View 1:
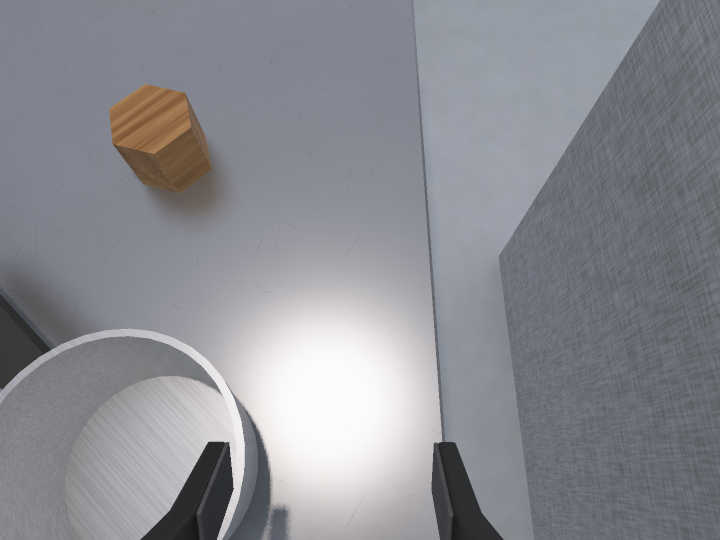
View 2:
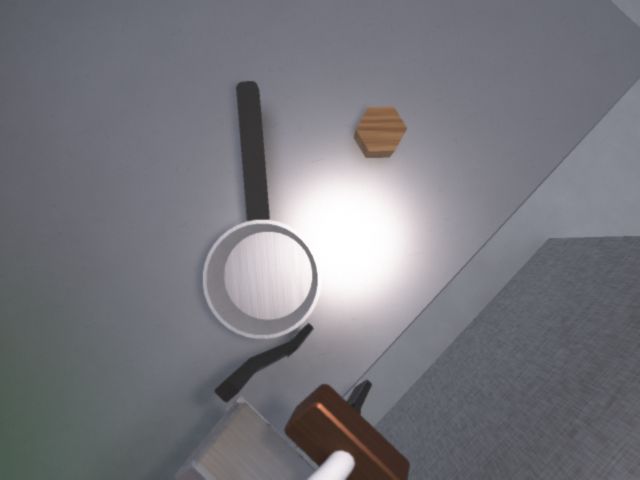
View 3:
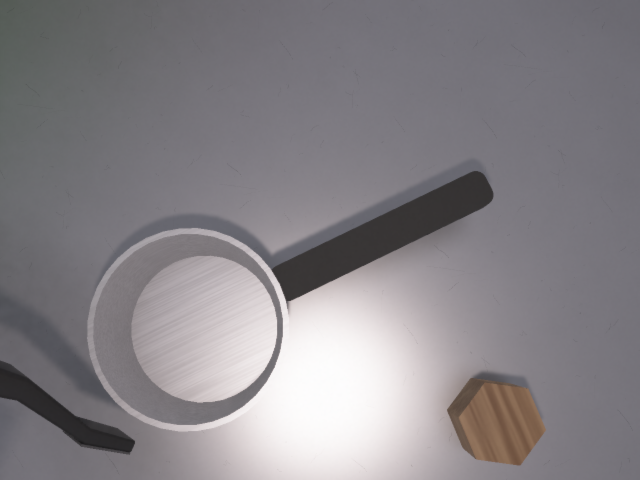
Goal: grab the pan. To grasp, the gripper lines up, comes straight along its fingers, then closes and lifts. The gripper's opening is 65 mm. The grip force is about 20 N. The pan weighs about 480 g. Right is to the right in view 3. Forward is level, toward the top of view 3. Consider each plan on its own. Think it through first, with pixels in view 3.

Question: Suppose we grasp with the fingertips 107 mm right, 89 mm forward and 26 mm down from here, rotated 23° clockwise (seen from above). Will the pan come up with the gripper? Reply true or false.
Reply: Open fingertips: (264, 372) and (347, 289)
Their height above the table: 90 mm
Way in: clear.
Between the pads: nothing. They close 27 mm to the side of it.
Answer: false

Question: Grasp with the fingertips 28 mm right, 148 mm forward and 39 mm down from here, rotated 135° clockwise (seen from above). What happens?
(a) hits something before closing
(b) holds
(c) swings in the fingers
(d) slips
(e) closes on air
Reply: Open fingertips: (150, 178) and (191, 280)
Their height above the table: 76 mm
Way in: clear.
Between the pads: nothing. They close 6 mm short of it.
Answer: e
